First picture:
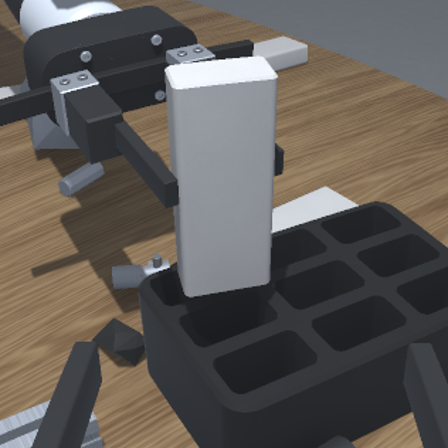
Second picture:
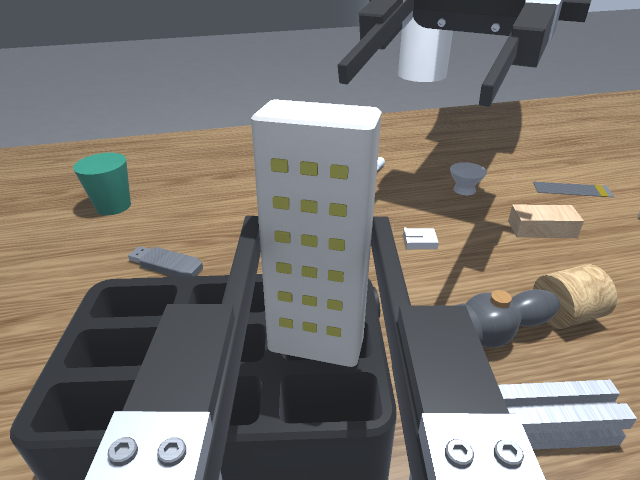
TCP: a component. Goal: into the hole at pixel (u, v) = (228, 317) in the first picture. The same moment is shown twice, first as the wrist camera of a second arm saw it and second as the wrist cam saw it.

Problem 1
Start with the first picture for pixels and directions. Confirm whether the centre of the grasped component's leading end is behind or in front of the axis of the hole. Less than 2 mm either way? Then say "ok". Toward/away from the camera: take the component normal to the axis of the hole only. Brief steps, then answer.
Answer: The first picture: tip at (223, 277), hole at (228, 317)
The second picture: tip at (316, 343), hole at (326, 339)
Let g be the gap along the axis, d the offset away from the first picture's camera, and s the offset to the right in the first picture
s ≈ -1.8 mm
In the first picture it looks 16.3 mm out along the axis: 0.75 g + 0.66 d = 16.3
In the second picture it looks -1.4 mm out along the axis: 0.68 g - 0.66 d + 0.33 s = -1.4
Solving: g = 10.8 mm, d = 12.4 mm
Final answer: Behind
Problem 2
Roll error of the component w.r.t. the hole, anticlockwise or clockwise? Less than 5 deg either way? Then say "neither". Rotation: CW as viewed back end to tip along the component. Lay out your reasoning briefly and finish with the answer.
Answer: Across its tip, its midline runs from (183, 284) to (262, 270)
Matched to the hole, that would run from (187, 291) to (258, 264)
So it's rolled about 16° clockwise
Final answer: Clockwise
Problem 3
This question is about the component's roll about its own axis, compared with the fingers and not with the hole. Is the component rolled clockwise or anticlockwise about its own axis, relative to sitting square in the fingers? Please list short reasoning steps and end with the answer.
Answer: Across its tip, its midline runs from (183, 284) to (262, 270)
Square in the fingers, that would run from (186, 290) to (259, 265)
So it's rolled about 14° clockwise
Final answer: Clockwise
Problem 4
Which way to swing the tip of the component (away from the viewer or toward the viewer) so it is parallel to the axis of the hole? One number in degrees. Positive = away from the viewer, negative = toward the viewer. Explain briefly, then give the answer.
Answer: Tip at (223, 277)
50 mm back along its center line: (221, 172)
If it were straight, that would be at (221, 168)
The difference has a component of 3.4 px toward the viewer
At about 1.35 px/mm, that's 3.4 / 1.35 = 2.5 mm
Its back end leans asin(2.5 / 50) = 3° that way, so its tip points away from the viewer
Final answer: -3
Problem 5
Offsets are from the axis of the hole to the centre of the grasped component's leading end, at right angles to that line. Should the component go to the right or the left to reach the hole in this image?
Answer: The right
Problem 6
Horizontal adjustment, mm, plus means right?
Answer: 1.8 mm
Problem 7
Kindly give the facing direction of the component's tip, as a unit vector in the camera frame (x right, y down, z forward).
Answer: [-0.01, 0.66, 0.75]
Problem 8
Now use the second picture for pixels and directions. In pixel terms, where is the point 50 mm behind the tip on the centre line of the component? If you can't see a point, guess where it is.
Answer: (316, 233)
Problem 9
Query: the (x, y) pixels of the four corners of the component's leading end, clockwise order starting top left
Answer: (282, 321), (361, 336), (354, 367), (269, 350)
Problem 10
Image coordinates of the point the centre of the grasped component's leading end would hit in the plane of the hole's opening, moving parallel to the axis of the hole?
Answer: (316, 361)
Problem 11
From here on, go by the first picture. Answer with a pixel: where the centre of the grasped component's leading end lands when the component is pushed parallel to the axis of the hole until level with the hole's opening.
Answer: (223, 298)
